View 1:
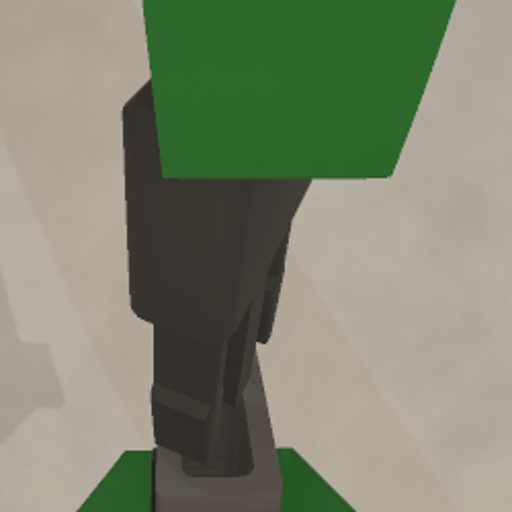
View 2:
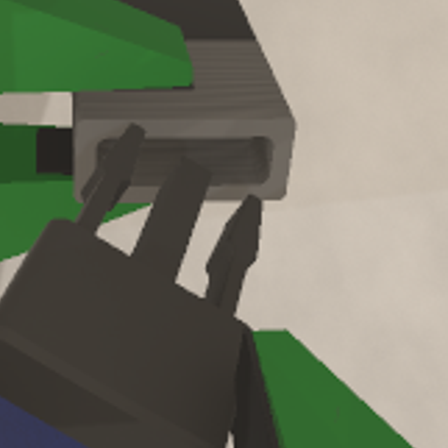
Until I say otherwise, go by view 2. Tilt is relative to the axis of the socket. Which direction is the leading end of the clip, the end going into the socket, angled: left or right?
right

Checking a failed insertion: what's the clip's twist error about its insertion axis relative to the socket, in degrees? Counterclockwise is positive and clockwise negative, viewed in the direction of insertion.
-26°

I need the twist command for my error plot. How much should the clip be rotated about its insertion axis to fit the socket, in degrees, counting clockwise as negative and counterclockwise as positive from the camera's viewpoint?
26°

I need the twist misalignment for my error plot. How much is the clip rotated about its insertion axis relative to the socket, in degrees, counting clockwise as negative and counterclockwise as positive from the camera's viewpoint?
-26°

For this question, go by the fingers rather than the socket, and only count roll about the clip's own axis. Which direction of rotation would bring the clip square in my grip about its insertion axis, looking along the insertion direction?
Counterclockwise
